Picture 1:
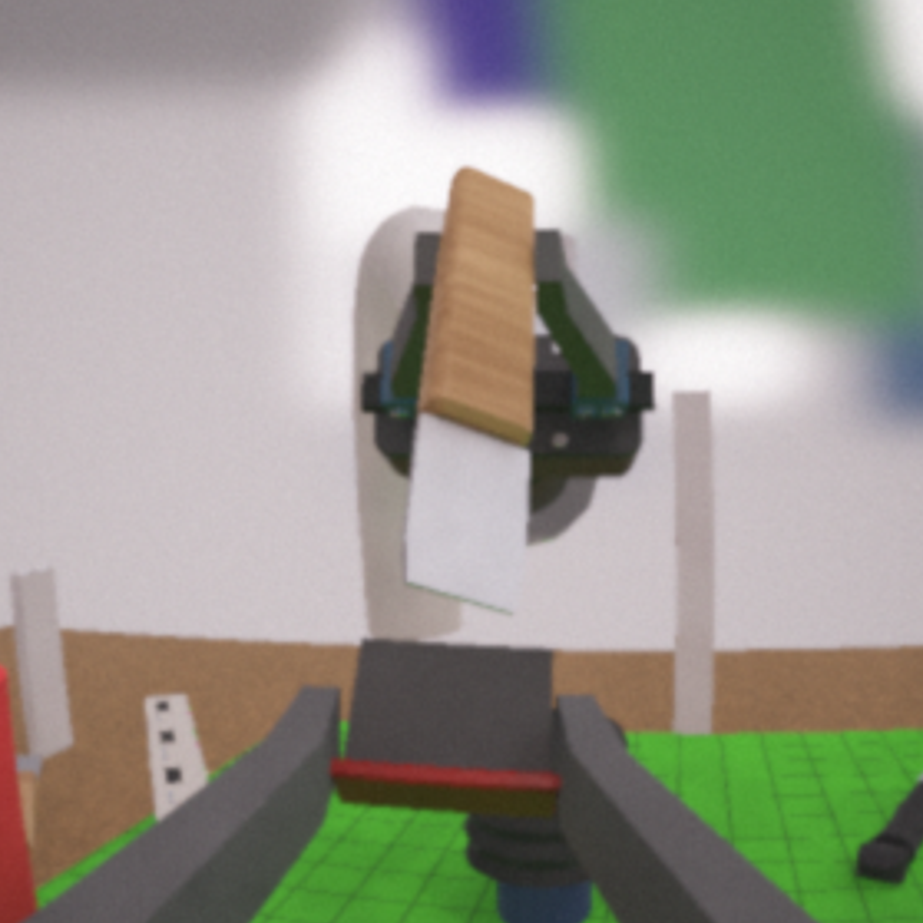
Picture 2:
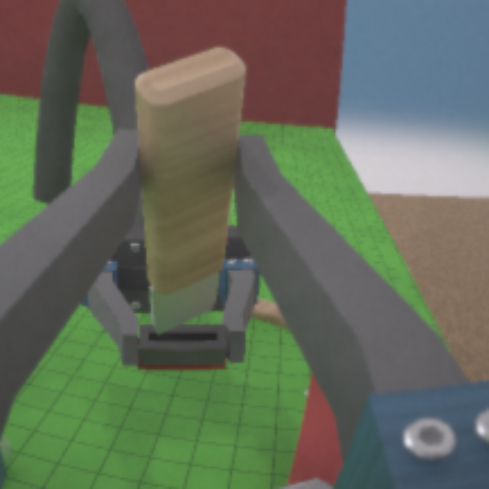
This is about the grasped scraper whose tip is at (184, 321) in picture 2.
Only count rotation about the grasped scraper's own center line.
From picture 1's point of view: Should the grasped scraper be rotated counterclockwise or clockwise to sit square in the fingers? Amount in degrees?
counterclockwise, 30.7°
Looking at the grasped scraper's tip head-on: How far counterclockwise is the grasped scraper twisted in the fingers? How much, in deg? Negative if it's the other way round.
-30.7
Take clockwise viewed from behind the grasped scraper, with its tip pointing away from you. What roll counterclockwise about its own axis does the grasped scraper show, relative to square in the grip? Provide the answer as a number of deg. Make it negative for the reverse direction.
30.7
